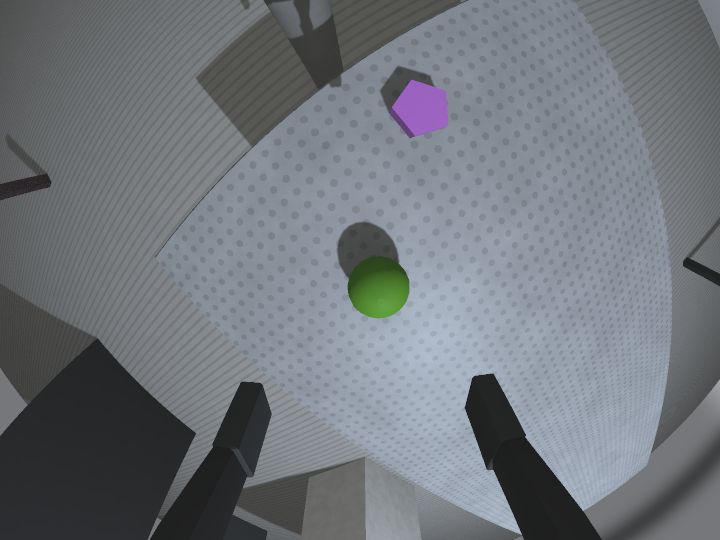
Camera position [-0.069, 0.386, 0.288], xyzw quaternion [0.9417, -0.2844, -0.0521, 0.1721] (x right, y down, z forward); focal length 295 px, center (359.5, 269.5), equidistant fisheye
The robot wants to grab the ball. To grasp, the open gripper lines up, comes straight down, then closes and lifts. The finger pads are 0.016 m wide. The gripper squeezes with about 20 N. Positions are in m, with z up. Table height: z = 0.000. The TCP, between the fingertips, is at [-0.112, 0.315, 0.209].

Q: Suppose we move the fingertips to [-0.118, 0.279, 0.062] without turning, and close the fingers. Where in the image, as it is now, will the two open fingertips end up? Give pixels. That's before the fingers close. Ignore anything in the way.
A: [336, 303] and [426, 300]

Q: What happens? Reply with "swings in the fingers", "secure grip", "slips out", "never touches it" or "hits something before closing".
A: never touches it

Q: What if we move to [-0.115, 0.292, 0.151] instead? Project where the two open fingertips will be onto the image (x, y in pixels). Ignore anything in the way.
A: [315, 354] and [448, 348]

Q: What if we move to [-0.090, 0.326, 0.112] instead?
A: [323, 264] and [444, 260]
